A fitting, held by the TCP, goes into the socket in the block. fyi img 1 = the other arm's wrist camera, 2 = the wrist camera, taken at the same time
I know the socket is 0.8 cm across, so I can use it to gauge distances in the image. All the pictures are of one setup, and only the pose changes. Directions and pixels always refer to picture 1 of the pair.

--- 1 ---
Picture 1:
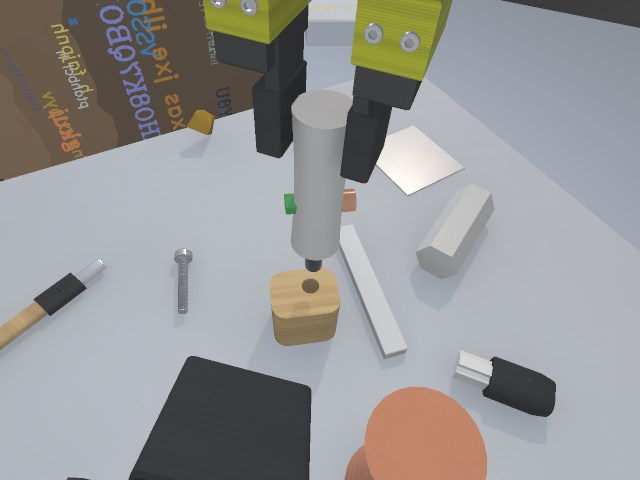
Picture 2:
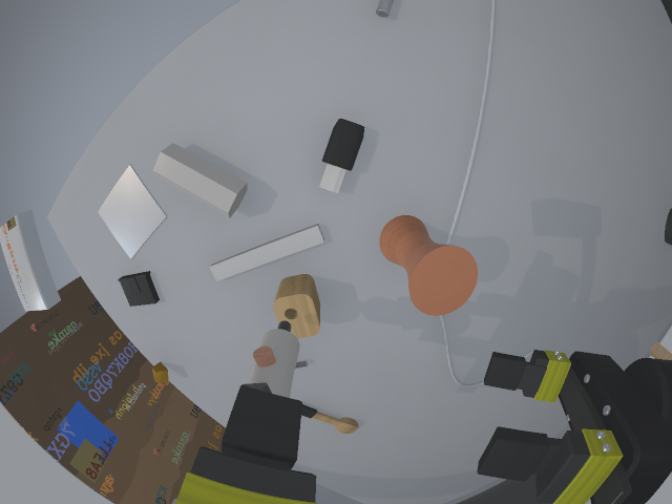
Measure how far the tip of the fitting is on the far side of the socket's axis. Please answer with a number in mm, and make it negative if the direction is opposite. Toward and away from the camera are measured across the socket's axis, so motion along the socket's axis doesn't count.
2.1
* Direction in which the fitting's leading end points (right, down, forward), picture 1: [-0.05, 0.64, 0.77]
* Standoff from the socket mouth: 13.8 mm

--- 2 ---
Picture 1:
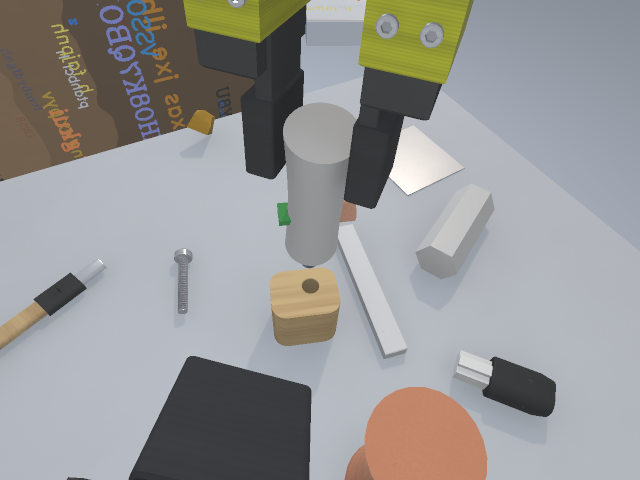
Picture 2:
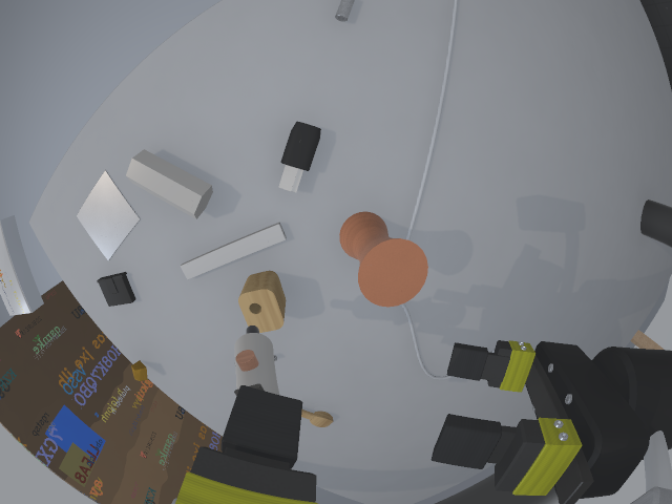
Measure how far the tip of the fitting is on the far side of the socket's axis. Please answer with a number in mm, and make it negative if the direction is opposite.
-1.5
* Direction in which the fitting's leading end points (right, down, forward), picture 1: [-0.06, 0.46, 0.89]
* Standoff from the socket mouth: 22.7 mm

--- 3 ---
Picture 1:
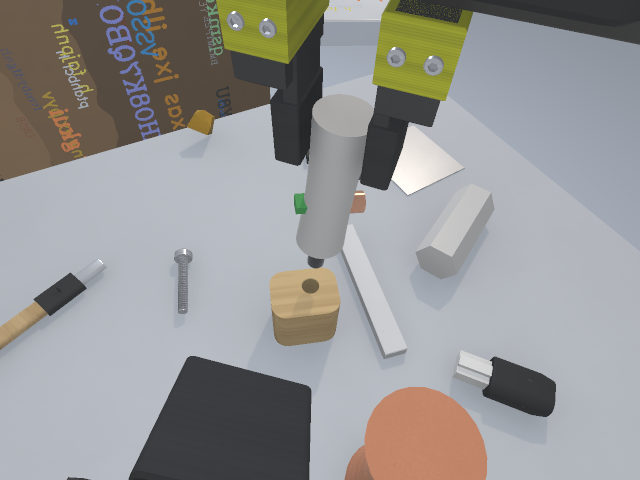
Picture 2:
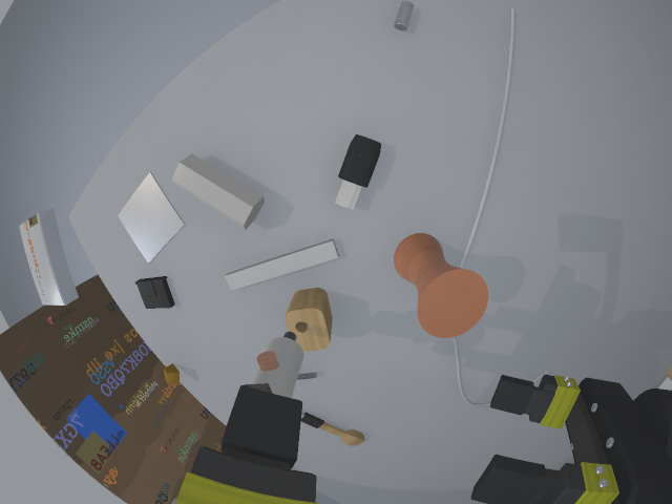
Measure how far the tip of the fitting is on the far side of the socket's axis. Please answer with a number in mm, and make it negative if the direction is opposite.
4.8
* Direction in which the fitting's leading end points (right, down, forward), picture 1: [-0.12, 0.60, 0.79]
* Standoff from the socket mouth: 13.0 mm

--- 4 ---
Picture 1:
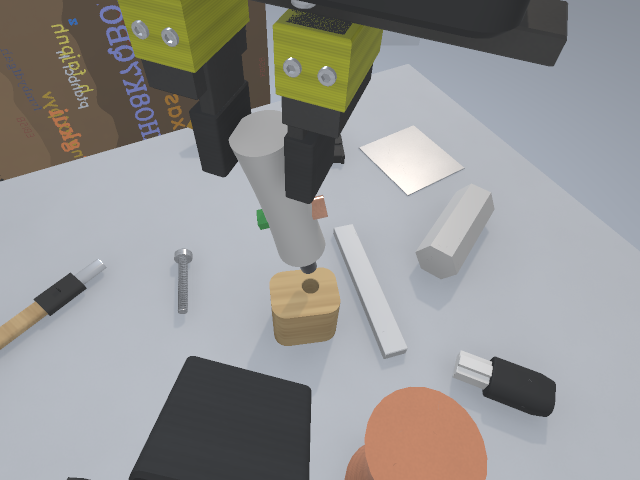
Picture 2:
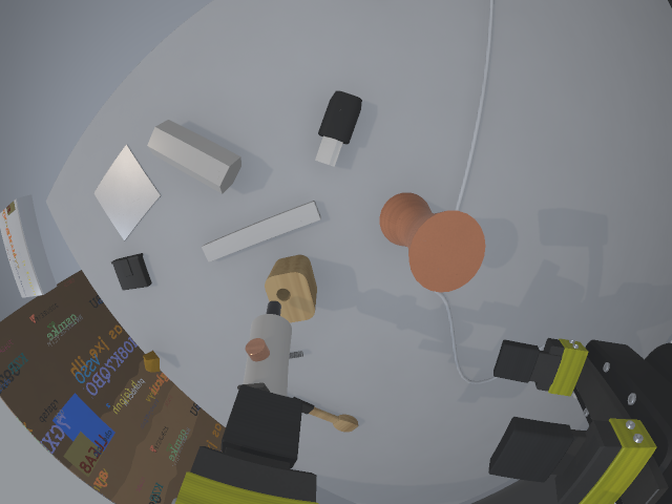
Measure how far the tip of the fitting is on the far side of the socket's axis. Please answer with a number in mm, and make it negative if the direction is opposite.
3.6
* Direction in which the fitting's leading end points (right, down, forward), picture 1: [0.16, 0.56, 0.81]
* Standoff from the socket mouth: 10.2 mm

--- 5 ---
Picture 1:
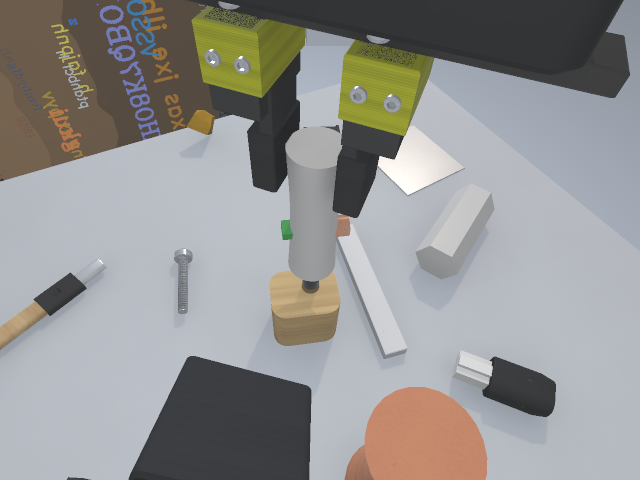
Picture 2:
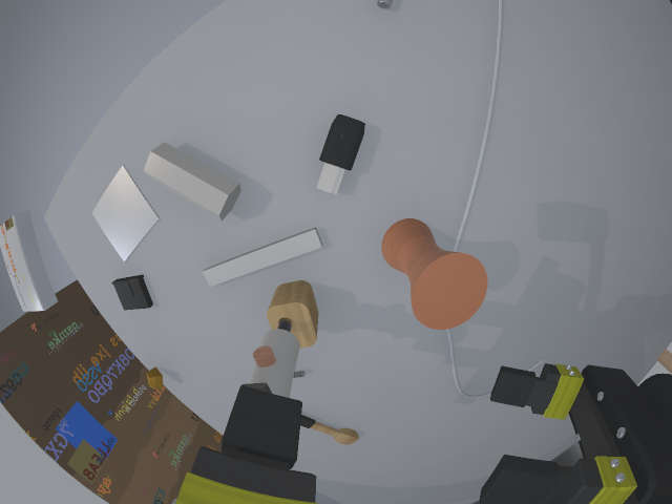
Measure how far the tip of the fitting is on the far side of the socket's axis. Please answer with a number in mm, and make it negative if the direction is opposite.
0.0
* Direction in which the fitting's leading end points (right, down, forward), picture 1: [-0.04, 0.62, 0.78]
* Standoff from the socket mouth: 2.4 mm
